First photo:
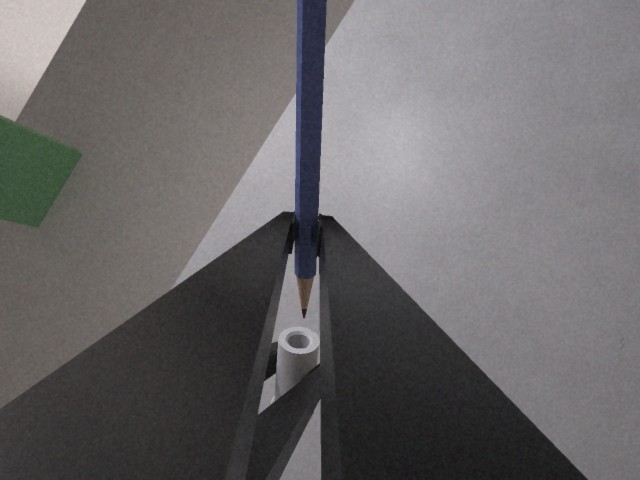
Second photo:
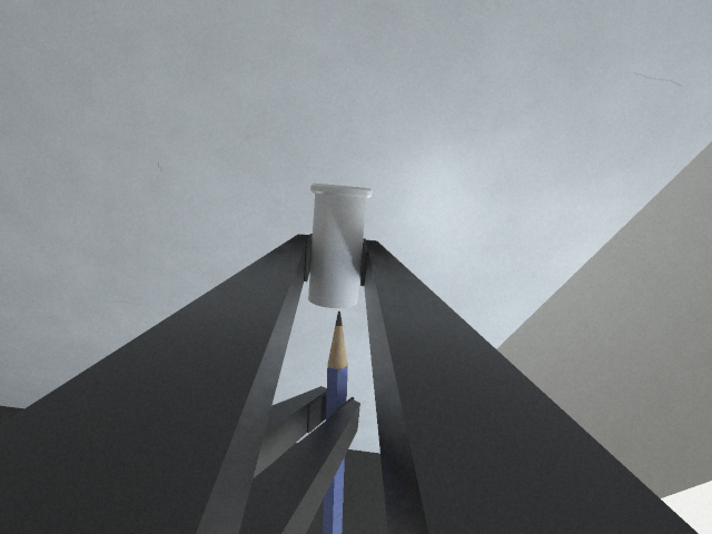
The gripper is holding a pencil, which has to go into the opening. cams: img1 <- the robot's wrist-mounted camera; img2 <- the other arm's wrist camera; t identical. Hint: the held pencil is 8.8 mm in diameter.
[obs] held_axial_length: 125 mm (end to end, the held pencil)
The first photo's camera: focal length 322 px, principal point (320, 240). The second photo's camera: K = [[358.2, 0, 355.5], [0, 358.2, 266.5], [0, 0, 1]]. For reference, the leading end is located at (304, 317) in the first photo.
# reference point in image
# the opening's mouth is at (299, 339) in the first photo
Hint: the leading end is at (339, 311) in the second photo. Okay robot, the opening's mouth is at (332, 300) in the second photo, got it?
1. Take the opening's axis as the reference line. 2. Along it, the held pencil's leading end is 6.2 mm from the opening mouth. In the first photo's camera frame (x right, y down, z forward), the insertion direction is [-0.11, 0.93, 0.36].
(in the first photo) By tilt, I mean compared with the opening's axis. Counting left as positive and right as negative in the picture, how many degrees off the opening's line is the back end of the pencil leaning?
3.8°

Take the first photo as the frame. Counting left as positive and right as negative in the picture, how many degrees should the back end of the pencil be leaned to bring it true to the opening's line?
-3.8°

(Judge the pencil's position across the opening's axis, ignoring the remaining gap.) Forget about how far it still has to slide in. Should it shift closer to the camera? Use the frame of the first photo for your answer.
Yes

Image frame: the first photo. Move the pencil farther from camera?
No

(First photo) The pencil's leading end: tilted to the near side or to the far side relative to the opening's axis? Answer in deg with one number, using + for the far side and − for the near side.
0.8

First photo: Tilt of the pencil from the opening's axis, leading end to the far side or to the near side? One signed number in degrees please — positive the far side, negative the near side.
0.8
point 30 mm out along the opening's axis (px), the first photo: (305, 274)
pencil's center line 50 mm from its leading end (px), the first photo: (306, 203)
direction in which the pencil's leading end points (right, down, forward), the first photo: [-0.04, 0.93, 0.37]
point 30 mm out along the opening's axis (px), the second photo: (326, 378)
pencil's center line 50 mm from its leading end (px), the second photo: (335, 434)
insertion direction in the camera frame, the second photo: [0.09, -0.97, -0.21]
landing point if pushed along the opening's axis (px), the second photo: (340, 295)
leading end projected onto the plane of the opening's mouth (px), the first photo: (302, 329)
